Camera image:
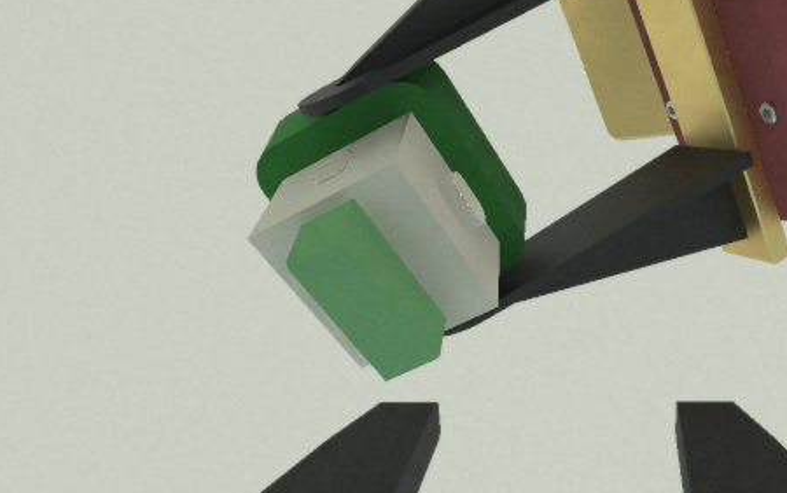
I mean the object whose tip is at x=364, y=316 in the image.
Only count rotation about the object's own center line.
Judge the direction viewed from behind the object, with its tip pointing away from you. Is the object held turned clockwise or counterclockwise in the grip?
clockwise
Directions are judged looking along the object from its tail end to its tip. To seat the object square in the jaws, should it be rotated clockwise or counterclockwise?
counterclockwise
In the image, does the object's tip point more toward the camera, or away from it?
toward
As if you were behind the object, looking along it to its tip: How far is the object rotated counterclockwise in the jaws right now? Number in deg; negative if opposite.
-5
